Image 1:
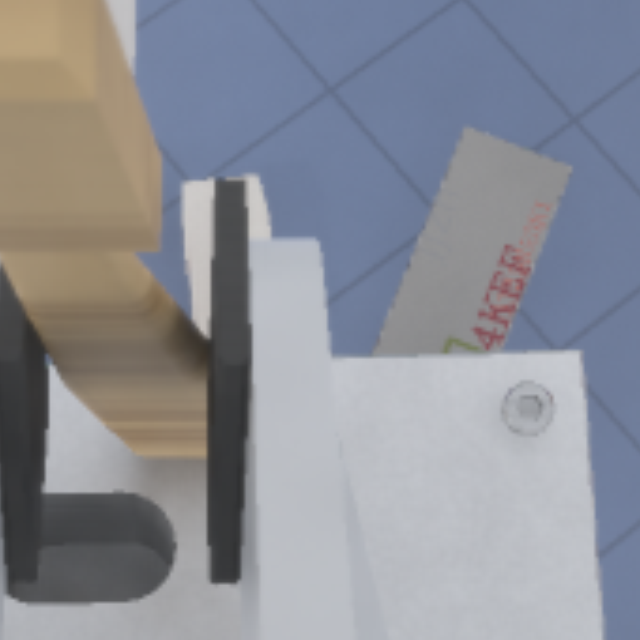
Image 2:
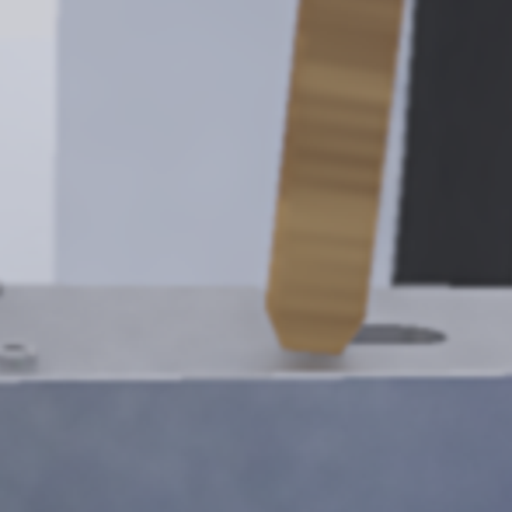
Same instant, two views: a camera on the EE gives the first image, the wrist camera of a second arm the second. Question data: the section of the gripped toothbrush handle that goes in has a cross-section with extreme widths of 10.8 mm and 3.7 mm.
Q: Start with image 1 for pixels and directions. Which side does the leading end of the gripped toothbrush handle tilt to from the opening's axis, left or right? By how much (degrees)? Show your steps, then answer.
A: Leading end at (189, 440)
50 mm back along its center line: (136, 361)
If it were straight, that would be at (199, 303)
The difference has a component of 62.9 px left
At about 15.4 px/mm, that's 62.9 / 15.4 = 4.1 mm
Its back end leans asin(4.1 / 50) = 5° that way, so its leading end points right
Final answer: 5 degrees right
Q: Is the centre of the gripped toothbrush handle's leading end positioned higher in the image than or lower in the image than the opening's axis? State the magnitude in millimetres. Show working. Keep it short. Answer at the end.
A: Leading end at (189, 440), opening at (80, 547)
Gap along the axis ≈ 0.4 mm
Pushed straight in, it lands at (189, 441)
Its miss has a component of 107.0 px toward the top of the picture
Scale that way ≈ 11.22 px/mm
Offset = 107.0 / 11.22 = 9.5 mm
Final answer: 9.5 mm higher
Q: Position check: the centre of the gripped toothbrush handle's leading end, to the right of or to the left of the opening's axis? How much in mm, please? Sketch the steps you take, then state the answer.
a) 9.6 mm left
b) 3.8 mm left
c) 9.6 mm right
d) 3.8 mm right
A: Leading end at (189, 440), opening at (80, 547)
Gap along the axis ≈ 0.4 mm
Pushed straight in, it lands at (189, 441)
Its miss has a component of 108.8 px right
Scale that way ≈ 11.31 px/mm
Offset = 108.8 / 11.31 = 9.6 mm
Final answer: c
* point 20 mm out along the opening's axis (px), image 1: (70, 515)
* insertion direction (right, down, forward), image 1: [-0.01, 0.24, 0.97]
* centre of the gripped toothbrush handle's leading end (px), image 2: (311, 351)
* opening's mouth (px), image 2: (374, 334)
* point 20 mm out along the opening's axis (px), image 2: (386, 150)
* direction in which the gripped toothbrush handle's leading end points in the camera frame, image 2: [-0.13, 0.96, 0.24]
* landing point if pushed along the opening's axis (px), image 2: (311, 355)
